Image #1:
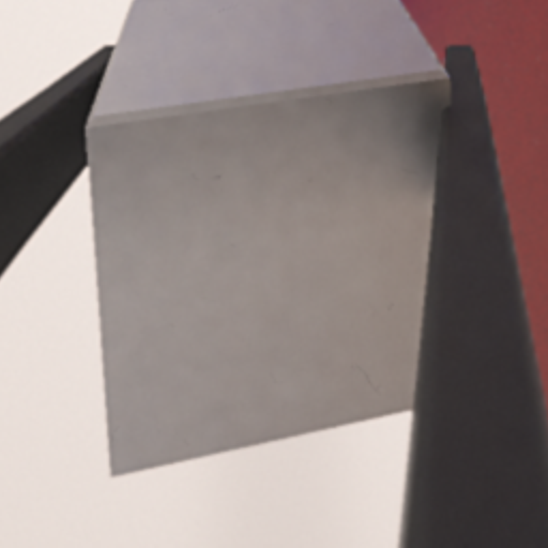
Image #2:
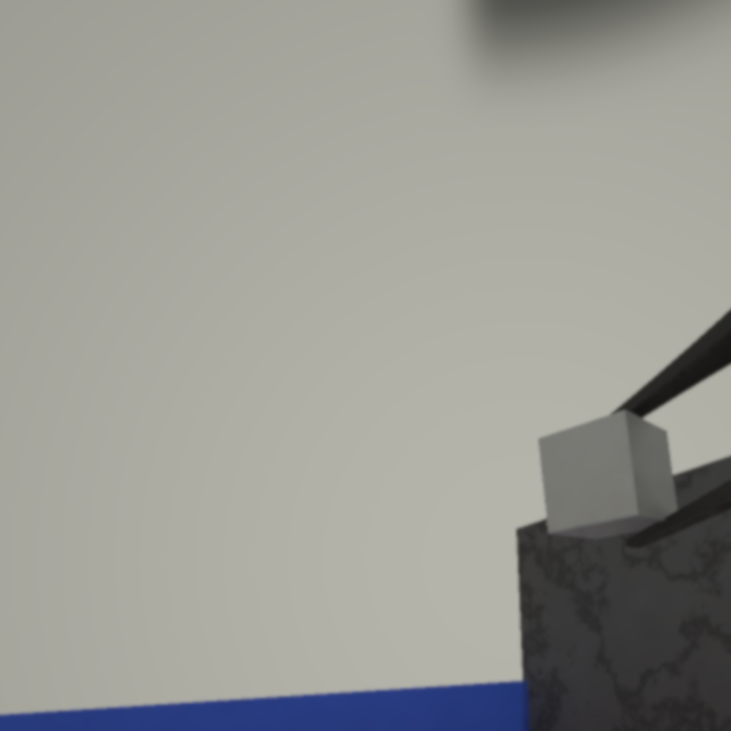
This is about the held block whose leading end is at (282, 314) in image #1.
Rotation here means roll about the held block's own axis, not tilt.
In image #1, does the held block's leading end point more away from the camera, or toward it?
Away
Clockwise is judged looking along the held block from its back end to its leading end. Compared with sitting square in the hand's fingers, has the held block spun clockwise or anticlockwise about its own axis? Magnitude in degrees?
18 degrees anticlockwise
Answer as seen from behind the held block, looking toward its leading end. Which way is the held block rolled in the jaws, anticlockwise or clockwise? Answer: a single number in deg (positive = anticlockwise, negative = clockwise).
18
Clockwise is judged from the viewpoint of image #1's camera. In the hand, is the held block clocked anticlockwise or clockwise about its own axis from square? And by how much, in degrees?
18 degrees anticlockwise
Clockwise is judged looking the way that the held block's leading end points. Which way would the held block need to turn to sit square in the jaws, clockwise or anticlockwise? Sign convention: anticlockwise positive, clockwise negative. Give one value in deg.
-18
